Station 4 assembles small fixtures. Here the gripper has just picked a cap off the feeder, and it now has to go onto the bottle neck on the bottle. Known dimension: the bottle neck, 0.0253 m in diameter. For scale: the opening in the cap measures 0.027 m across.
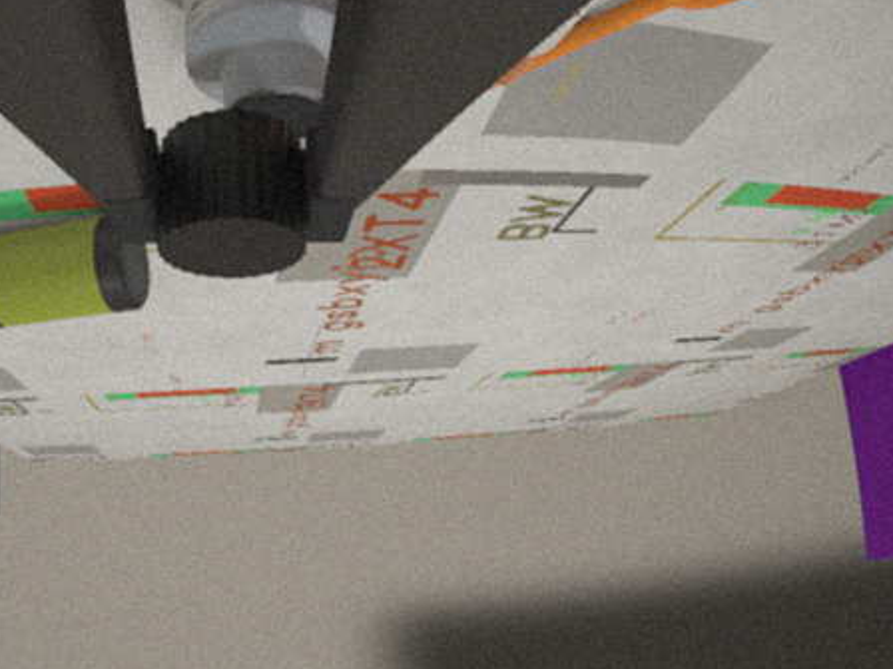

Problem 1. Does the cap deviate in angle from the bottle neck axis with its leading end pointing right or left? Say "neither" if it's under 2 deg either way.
right
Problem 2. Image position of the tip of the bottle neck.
(279, 119)
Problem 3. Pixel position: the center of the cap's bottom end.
(231, 148)
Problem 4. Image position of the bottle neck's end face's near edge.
(278, 88)
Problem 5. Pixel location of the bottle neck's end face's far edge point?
(280, 146)
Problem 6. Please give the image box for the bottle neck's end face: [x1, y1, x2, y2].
[227, 88, 332, 147]
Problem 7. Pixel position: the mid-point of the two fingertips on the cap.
(231, 208)
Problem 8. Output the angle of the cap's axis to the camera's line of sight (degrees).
58
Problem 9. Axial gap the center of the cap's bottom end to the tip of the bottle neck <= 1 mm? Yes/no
no
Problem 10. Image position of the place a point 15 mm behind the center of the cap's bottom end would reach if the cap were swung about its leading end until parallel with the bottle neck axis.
(235, 206)
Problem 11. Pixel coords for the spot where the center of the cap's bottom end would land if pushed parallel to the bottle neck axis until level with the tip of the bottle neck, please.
(229, 122)
